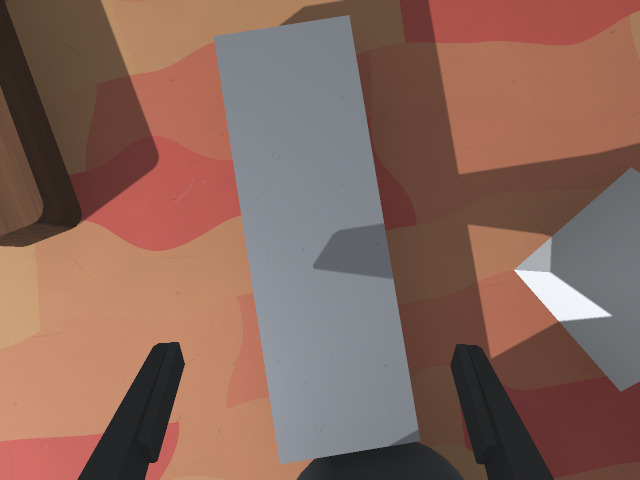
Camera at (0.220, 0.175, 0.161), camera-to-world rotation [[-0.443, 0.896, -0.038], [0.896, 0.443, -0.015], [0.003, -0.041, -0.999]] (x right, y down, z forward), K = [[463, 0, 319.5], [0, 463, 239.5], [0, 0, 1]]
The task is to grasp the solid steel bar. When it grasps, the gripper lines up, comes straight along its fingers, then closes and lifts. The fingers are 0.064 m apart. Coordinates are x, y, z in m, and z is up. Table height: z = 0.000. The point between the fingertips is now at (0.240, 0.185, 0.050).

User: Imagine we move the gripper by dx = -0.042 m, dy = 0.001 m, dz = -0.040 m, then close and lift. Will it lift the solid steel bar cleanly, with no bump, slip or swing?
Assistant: No

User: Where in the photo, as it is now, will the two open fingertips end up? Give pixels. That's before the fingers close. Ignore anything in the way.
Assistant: (279, 211) and (474, 212)

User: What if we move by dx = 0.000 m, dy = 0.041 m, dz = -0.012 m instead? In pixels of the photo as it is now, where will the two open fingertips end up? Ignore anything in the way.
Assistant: (334, 412) and (578, 413)

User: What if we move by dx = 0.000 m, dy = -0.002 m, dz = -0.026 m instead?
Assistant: (201, 331) and (420, 332)

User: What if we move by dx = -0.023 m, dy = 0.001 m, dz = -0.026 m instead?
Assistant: (247, 266) and (464, 267)
